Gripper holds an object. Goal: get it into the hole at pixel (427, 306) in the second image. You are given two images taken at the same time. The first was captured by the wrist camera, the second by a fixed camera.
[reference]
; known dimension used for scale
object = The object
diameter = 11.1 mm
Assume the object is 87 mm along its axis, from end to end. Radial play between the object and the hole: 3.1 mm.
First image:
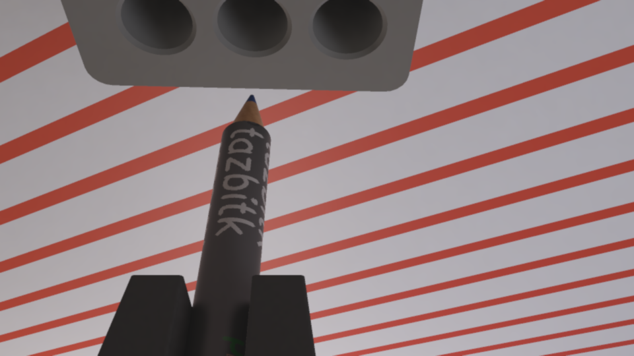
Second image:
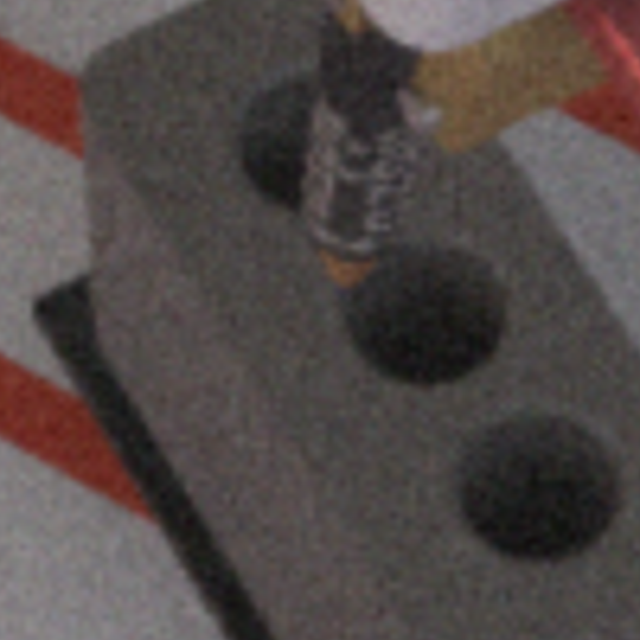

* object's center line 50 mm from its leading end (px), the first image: (230, 262)

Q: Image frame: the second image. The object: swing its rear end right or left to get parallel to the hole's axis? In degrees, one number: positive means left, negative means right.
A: 4
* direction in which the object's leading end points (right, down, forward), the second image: [-0.05, 0.55, 0.83]

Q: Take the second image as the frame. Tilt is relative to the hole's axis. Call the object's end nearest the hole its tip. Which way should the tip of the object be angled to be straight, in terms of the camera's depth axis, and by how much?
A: Away from the camera, 2°

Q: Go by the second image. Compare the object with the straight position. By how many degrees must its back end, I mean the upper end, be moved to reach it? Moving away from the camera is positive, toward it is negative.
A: -2°
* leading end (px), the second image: (342, 292)
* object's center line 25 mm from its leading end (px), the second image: (361, 170)

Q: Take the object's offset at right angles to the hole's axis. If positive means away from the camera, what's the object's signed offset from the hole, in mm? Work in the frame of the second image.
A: -6 mm
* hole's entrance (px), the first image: (252, 25)
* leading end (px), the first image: (251, 96)

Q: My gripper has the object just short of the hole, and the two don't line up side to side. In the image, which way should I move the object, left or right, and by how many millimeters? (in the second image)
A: Right, 9 mm

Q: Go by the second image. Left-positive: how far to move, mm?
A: -9 mm
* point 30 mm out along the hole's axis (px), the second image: (430, 172)
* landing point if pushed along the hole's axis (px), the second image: (342, 352)
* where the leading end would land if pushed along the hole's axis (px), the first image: (256, 59)
